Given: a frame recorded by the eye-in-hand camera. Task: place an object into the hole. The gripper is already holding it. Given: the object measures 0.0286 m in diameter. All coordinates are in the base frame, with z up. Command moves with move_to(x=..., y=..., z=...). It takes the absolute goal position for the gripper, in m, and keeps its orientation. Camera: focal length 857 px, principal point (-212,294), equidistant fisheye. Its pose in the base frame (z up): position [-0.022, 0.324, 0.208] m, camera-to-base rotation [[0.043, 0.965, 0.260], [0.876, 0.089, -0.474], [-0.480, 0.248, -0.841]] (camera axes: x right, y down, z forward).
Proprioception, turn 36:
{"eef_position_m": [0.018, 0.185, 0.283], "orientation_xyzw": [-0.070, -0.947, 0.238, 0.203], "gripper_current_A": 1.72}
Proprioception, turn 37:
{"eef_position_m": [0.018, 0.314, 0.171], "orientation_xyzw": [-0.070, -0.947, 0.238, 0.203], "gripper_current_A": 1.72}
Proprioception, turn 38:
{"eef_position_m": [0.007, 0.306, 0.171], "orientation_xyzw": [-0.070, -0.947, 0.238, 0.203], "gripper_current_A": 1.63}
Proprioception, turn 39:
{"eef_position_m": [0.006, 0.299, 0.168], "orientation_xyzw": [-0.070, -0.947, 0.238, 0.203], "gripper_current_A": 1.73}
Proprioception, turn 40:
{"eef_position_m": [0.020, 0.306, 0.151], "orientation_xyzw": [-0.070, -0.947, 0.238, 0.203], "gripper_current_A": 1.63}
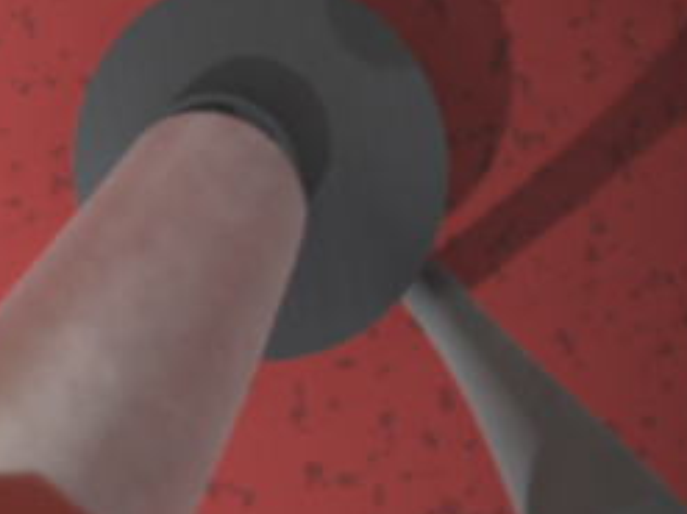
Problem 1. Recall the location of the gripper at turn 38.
[0.007, 0.306, 0.171]
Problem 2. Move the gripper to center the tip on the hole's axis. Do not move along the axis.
move_to(x=0.022, y=0.306, z=0.151)
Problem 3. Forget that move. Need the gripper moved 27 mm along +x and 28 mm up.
move_to(x=0.047, y=0.306, z=0.179)
